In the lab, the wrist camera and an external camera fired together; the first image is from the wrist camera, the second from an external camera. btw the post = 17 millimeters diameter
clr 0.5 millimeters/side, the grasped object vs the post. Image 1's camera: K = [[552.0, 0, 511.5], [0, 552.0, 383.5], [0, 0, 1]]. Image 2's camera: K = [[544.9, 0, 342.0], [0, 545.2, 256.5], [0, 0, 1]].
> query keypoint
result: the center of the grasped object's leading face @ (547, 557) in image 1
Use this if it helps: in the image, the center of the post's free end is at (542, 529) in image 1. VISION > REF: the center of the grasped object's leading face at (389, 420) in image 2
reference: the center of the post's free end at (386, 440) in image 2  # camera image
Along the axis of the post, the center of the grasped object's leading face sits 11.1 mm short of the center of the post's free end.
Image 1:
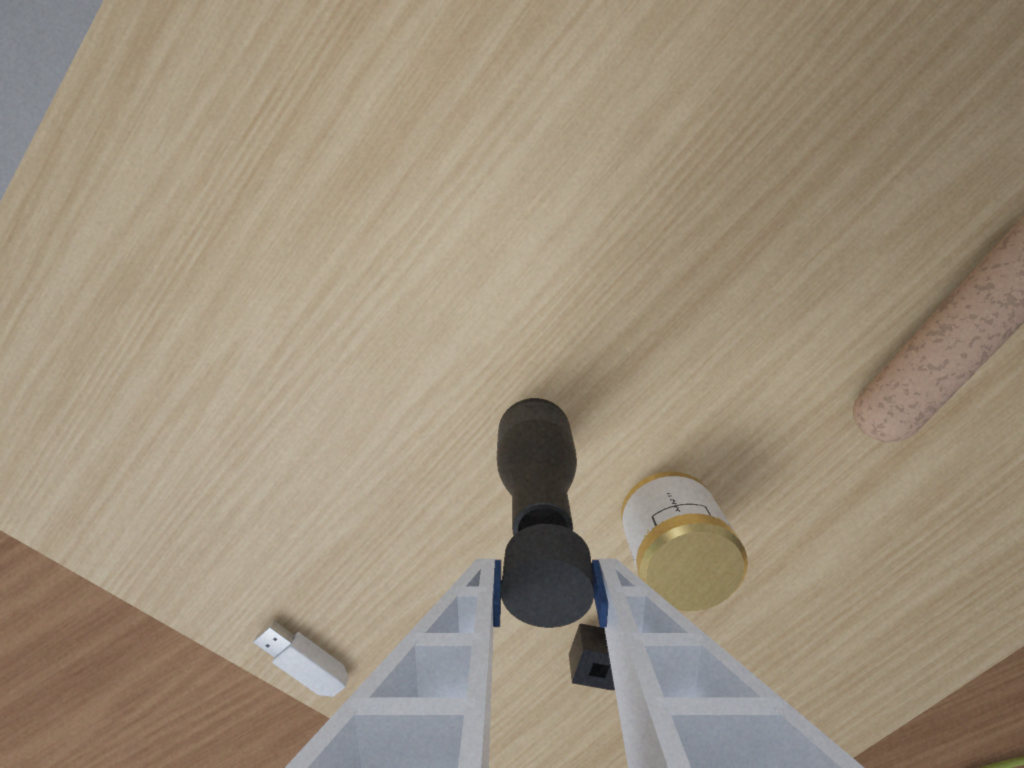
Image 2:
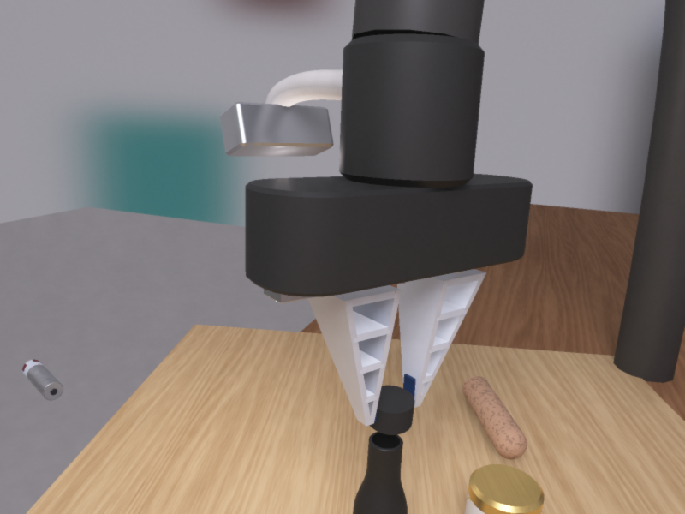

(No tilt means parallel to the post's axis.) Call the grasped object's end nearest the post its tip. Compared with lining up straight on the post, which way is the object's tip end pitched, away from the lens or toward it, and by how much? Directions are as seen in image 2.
Away from the lens, 7°
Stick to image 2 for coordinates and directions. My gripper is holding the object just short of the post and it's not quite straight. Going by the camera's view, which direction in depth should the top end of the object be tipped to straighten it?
Away from the camera
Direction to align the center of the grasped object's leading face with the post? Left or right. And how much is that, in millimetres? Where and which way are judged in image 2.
0.8 mm left
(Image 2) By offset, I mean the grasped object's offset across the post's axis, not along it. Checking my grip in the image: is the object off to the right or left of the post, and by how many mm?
Right, 0.8 mm
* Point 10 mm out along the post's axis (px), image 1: (544, 552)
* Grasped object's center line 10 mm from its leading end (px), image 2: (391, 403)
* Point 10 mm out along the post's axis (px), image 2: (387, 422)
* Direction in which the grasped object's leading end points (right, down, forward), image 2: [-0.06, 0.93, 0.37]
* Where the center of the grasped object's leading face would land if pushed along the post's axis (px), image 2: (387, 440)
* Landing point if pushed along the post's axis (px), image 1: (544, 531)
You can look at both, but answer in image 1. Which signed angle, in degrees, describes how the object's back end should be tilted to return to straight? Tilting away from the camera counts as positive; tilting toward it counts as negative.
-5°
